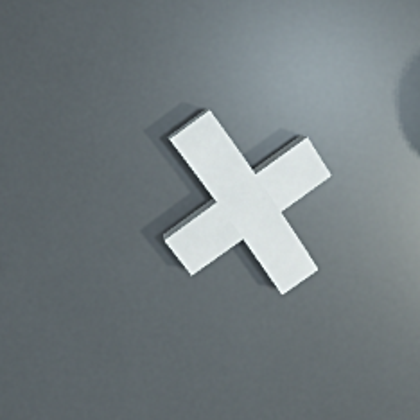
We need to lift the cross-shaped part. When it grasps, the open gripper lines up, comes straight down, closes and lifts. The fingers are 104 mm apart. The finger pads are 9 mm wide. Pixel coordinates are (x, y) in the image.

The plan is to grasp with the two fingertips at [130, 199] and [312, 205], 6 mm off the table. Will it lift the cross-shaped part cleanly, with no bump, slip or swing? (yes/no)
yes
